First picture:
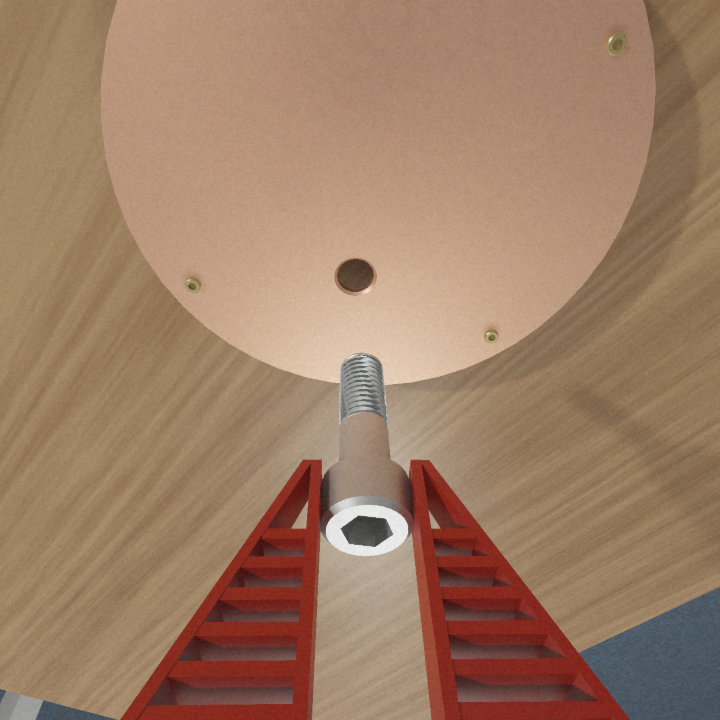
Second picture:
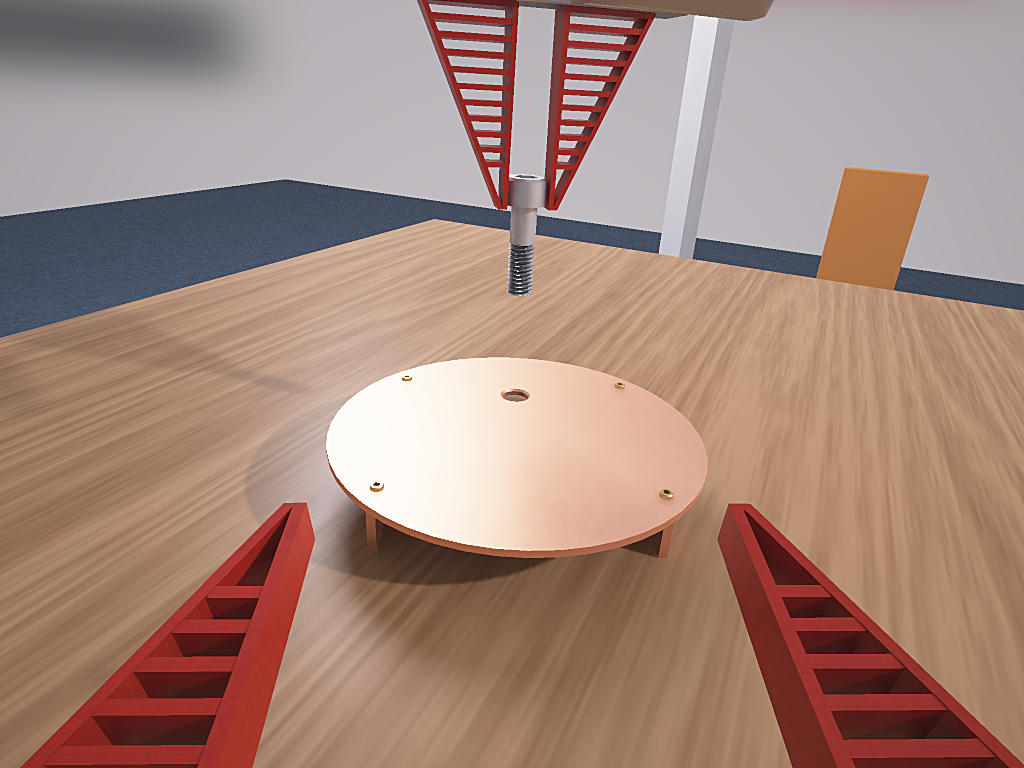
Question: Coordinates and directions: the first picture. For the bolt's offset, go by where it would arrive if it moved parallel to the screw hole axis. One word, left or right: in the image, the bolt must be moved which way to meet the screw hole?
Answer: left
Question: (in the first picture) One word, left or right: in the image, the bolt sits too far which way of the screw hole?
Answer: right
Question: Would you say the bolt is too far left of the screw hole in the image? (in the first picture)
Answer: No
